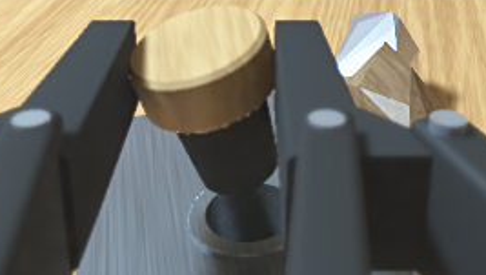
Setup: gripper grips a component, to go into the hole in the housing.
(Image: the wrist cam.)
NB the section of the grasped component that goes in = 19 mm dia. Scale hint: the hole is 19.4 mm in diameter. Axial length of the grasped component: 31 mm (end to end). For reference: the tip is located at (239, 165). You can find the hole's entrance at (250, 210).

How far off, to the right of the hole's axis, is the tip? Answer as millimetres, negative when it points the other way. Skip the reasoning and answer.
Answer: -1
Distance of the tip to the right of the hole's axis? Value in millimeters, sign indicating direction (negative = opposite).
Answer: -1
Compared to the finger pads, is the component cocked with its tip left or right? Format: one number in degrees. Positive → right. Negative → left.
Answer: +14.9
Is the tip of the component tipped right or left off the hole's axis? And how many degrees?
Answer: 10.8° right
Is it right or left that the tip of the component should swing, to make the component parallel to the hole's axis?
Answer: Left
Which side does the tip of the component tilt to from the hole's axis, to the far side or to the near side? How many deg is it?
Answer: 5.0° to the far side
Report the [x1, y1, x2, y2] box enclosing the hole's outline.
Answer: [204, 183, 295, 242]
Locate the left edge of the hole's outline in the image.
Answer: (204, 215)
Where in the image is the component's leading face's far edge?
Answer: (236, 140)
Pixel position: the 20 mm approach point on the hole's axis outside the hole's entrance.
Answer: (242, 131)
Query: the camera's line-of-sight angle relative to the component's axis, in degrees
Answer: 50.7
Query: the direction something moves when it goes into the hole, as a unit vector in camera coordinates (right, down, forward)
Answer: [0.08, 0.90, 0.43]
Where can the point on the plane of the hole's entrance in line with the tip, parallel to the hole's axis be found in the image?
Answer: (244, 212)
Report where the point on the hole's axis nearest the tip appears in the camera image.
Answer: (245, 163)
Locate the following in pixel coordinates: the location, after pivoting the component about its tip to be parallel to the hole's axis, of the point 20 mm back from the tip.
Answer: (230, 79)
